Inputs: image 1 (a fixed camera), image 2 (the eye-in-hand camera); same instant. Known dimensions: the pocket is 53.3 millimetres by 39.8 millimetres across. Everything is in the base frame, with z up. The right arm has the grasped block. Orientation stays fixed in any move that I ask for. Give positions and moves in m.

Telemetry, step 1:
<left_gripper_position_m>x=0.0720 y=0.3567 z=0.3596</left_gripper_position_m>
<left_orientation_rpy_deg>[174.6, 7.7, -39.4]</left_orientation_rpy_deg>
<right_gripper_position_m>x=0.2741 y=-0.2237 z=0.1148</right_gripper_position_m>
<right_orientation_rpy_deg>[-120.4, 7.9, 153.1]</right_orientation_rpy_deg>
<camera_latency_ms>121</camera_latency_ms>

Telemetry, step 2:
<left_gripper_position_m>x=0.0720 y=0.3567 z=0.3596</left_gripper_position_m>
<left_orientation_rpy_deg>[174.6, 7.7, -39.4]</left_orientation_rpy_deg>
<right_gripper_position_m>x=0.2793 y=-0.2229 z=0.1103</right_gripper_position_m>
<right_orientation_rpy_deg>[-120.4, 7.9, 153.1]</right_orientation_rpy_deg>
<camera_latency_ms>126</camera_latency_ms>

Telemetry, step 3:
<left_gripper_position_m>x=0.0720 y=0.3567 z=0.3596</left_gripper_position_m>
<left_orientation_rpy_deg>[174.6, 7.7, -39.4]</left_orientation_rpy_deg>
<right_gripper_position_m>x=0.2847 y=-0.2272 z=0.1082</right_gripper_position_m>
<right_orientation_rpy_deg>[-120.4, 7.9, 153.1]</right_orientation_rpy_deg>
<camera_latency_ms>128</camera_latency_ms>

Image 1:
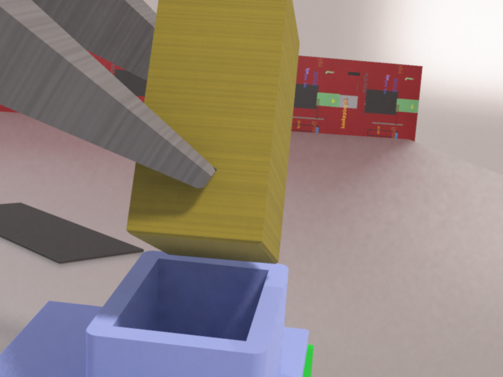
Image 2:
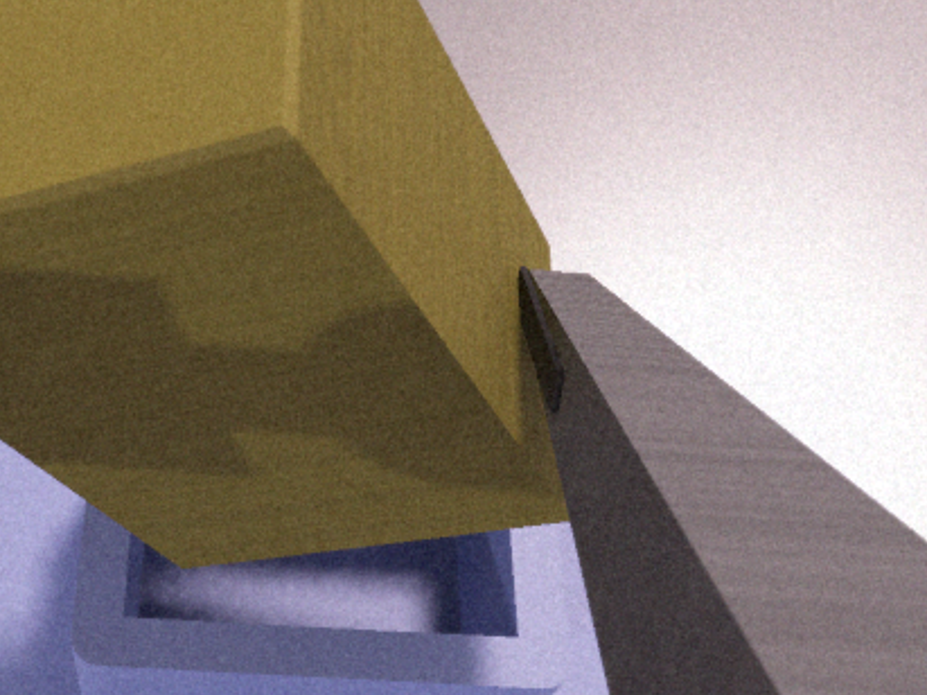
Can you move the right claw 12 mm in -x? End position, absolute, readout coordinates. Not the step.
x=0.2727 y=-0.2272 z=0.1082
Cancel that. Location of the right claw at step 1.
x=0.2741 y=-0.2237 z=0.1148
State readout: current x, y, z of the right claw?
x=0.2847 y=-0.2272 z=0.1082
